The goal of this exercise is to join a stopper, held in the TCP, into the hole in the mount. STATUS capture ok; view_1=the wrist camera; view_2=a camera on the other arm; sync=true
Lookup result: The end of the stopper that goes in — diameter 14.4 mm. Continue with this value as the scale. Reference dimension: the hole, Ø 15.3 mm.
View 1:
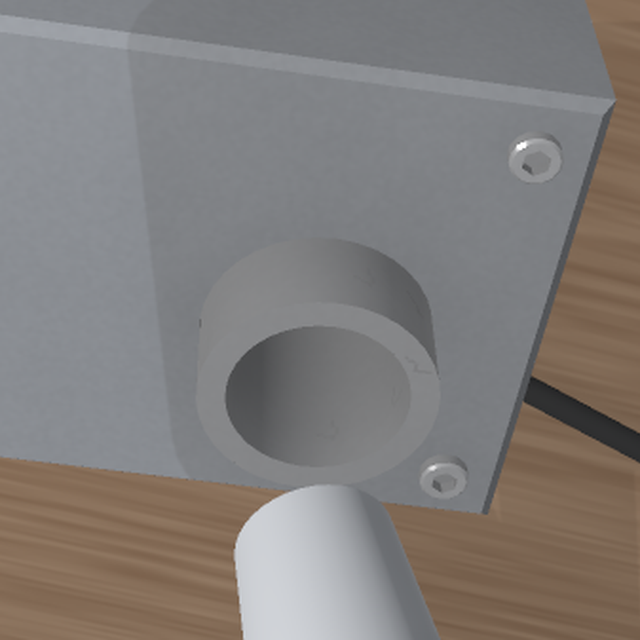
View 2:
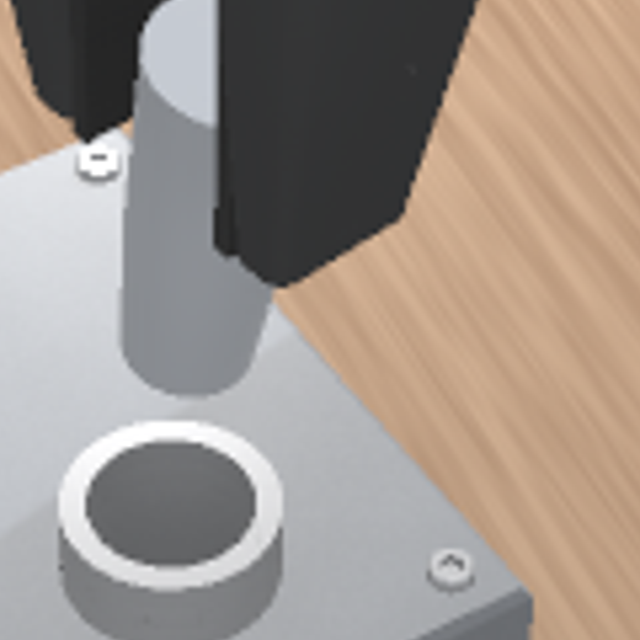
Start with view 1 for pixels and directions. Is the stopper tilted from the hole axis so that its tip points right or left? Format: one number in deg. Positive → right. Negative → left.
-10

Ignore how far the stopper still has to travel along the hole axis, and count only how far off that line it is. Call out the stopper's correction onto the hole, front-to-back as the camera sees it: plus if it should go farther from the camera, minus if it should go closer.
+2.5 mm

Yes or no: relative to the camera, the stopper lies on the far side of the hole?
No

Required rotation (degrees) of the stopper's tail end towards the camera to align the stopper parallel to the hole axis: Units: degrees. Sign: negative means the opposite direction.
1
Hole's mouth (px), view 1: (318, 398)
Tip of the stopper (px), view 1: (314, 544)
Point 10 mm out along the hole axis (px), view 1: (320, 486)
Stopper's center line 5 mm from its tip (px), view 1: (327, 597)
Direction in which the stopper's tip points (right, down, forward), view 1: [-0.17, -0.52, 0.84]
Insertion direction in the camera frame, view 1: [0.00, -0.52, 0.86]
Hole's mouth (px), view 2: (171, 502)
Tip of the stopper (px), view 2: (187, 342)
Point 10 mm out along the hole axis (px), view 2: (171, 425)
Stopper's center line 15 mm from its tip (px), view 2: (206, 235)
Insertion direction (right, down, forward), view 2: [-0.03, 0.74, 0.67]
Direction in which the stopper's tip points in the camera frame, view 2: [-0.13, 0.64, 0.76]
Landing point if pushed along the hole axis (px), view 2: (187, 484)
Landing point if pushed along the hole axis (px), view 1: (310, 375)

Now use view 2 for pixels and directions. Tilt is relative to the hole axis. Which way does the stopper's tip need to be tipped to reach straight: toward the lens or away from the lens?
Toward the lens, by 8°.

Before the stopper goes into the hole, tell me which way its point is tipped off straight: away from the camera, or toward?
Away
